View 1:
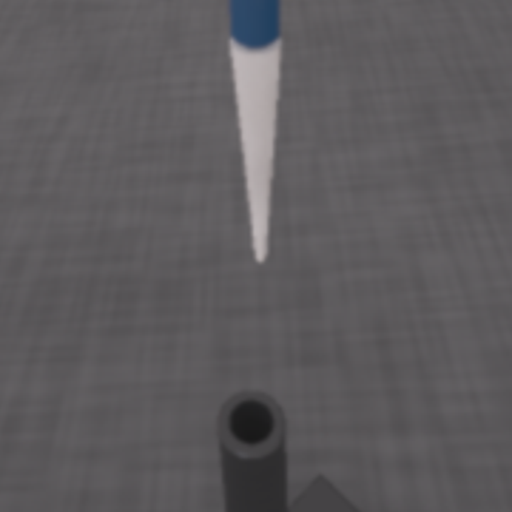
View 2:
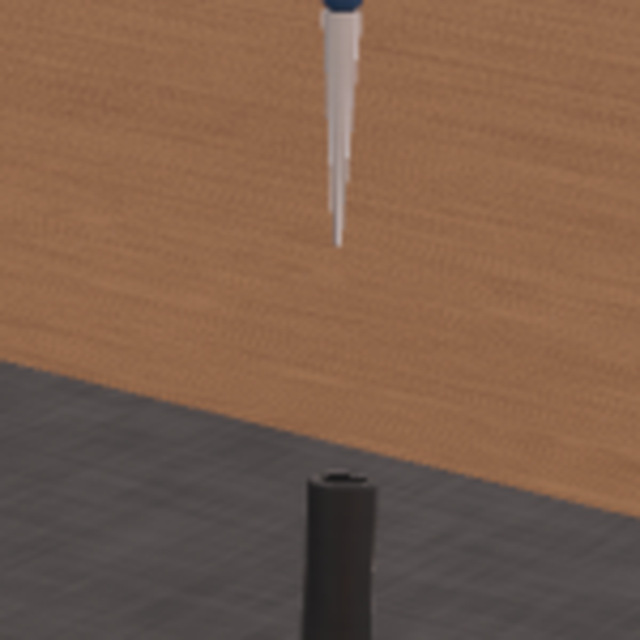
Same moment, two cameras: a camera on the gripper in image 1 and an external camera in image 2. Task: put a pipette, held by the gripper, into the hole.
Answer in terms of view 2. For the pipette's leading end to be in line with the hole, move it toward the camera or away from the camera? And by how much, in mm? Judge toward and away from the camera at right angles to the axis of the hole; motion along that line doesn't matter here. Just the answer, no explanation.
0 mm

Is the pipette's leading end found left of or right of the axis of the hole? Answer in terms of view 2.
left

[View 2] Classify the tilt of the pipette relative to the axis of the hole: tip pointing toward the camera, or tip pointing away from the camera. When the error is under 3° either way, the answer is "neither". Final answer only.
neither
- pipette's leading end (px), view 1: (260, 257)
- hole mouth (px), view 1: (251, 421)
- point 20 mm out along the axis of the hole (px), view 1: (246, 344)
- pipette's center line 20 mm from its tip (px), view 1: (258, 151)
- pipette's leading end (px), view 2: (337, 244)
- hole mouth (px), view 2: (343, 479)
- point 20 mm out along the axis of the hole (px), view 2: (349, 357)
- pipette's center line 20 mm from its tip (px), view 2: (339, 121)
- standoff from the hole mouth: 38 mm
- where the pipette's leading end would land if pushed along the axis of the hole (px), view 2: (325, 477)
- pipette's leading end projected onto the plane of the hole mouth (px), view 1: (267, 415)

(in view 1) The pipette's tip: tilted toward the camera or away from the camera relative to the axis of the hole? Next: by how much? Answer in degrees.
2° toward

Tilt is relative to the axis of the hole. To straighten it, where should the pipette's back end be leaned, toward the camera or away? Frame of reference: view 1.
It should be leaned toward the camera.
